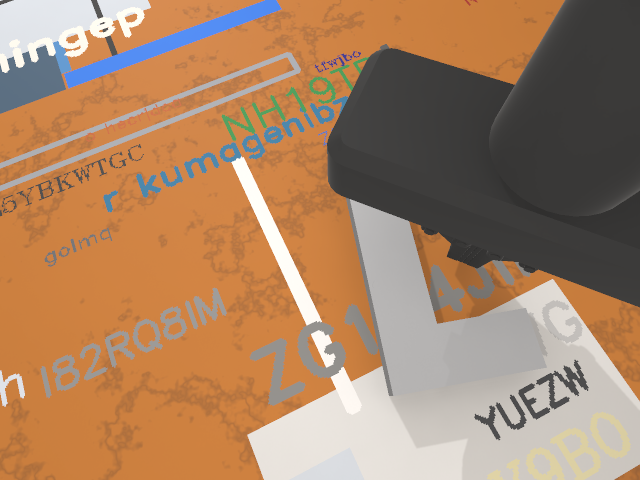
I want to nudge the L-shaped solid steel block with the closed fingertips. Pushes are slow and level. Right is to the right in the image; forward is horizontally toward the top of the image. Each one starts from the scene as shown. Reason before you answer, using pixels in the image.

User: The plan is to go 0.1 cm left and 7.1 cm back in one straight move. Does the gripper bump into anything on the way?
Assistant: Path of the gripper's tip: [464, 254] to [481, 404]
Height above the table: 0.6 cm to 0.6 cm
After 2.1 cm, a finger hits the L-shaped solid steel block at [501, 312].
Answer: Yes

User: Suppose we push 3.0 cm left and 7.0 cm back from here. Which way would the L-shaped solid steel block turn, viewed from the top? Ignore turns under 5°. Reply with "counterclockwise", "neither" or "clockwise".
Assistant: Center of mass: [407, 270]
Path: [464, 254] to [415, 402]
Looking along the push, its line passes 2.4 cm left of the center of mass.
Pushing on the left turns it clockwise.
Answer: clockwise

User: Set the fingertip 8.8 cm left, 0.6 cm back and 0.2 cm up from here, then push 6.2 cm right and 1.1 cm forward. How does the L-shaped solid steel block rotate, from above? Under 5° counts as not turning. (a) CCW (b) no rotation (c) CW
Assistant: Center of mass: [407, 270]
Path: [291, 265] to [414, 244]
Looking along the push, its line passes 1.3 cm left of the center of mass.
Pushing on the left turns it clockwise.
Answer: c

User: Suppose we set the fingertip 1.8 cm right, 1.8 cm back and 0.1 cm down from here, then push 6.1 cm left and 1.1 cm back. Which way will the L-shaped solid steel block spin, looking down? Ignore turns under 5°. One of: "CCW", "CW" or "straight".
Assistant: Center of mass: [407, 270]
Path: [504, 289] to [380, 311]
Looking along the push, its line passes 1.7 cm left of the center of mass.
Pushing on the left turns it clockwise.
Answer: CW

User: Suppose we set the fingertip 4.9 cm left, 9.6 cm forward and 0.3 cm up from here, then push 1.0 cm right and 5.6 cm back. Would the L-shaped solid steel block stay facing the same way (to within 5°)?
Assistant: Center of mass: [407, 270]
Path: [362, 96] to [383, 181]
Looking along the push, its line passes 0.1 cm right of the center of mass.
That leaves almost no lever to turn it.
Answer: Yes.

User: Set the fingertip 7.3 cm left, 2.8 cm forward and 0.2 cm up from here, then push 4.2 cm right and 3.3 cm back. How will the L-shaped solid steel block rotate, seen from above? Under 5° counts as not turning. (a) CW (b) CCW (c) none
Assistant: Center of mass: [407, 270]
Path: [319, 204] to [403, 263]
Looking along the push, its line passes 0.2 cm left of the center of mass.
The fingertip meets that side 48° from head-on, so it slides along it, and the force ends up left of the center of mass.
That turns it clockwise.
Answer: a
